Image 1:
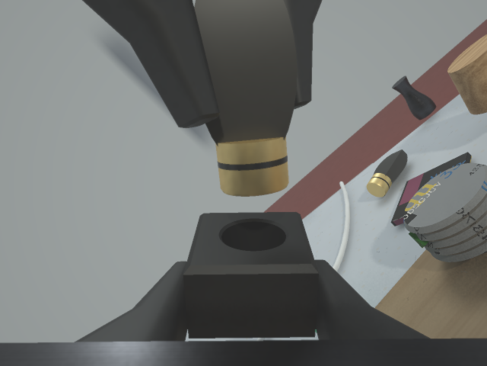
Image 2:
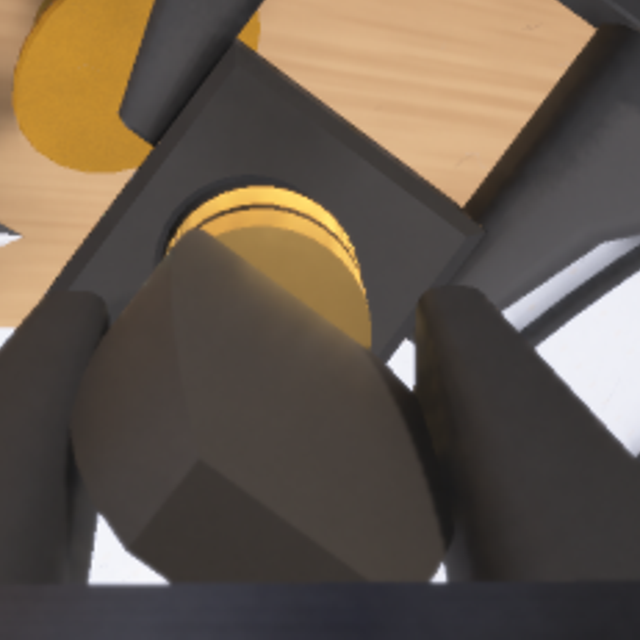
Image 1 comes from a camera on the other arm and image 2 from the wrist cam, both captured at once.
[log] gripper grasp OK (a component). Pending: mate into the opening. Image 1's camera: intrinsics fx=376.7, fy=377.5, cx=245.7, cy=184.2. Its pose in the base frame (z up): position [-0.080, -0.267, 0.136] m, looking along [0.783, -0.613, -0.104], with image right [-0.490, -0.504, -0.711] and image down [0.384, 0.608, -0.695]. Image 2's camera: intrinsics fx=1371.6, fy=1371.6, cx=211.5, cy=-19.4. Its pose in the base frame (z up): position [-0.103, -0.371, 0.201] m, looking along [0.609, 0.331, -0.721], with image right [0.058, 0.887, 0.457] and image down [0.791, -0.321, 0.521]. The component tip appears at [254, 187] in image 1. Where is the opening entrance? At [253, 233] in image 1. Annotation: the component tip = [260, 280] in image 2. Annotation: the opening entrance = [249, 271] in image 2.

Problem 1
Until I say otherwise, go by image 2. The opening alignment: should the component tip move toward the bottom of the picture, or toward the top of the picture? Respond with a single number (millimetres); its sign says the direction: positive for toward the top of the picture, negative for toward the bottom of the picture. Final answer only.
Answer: -2

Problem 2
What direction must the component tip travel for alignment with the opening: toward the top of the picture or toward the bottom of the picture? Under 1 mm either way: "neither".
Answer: Down

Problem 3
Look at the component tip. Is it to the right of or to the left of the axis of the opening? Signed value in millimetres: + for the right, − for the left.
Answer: 1

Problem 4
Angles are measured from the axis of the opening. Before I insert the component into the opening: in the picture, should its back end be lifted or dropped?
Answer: Lifted

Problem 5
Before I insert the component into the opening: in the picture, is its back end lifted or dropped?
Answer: Dropped
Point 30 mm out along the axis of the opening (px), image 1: [252, 133]
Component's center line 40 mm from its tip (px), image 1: [241, 32]
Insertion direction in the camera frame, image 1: [0.02, 0.94, 0.34]
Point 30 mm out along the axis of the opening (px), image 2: [248, 340]
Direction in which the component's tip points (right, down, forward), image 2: [0.03, -0.11, 0.99]
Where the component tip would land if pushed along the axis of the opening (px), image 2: [259, 250]
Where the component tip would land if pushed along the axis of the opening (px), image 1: [255, 237]

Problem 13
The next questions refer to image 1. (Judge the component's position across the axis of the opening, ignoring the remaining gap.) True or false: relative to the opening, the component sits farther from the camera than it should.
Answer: False

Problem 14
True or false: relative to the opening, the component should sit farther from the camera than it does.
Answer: True
